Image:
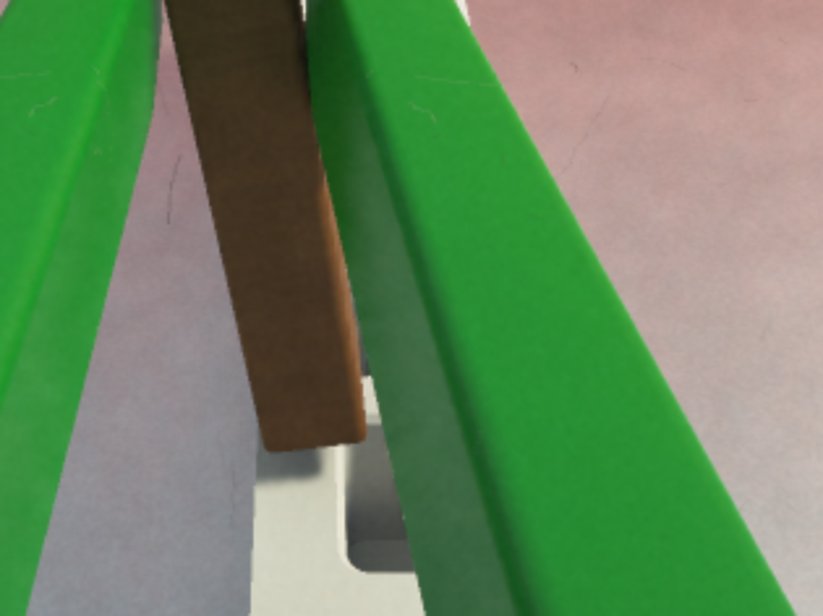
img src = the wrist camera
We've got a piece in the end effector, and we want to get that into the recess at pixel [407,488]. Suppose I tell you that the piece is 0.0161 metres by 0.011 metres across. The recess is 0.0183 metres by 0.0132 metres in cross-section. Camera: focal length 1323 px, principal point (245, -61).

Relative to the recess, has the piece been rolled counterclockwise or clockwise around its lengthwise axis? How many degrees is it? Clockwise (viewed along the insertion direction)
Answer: counterclockwise, 2°
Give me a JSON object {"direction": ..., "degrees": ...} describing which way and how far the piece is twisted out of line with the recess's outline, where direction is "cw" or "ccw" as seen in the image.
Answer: {"direction": "ccw", "degrees": 2}
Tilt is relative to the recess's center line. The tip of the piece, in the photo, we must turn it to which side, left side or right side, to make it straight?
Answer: left
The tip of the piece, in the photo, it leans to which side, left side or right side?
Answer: right
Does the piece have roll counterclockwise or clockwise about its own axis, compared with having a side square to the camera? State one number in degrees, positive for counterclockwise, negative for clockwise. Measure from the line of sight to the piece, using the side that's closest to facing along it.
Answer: -6
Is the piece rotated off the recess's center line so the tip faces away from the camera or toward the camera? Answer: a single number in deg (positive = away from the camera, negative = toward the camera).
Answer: 0
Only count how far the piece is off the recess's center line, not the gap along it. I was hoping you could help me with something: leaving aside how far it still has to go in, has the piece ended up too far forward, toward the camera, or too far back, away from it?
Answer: back
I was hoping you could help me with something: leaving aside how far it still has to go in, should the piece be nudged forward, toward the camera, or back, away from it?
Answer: forward
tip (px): (312, 390)
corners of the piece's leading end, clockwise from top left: (261, 342), (357, 330), (368, 444), (263, 456)
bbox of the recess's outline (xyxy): [341, 418, 481, 567]
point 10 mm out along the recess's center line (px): (407, 420)
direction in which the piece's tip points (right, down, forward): [0.16, 0.87, 0.46]
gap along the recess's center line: 4 mm
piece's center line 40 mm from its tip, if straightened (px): (297, 88)
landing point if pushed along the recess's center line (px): (313, 415)
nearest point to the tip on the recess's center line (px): (407, 462)
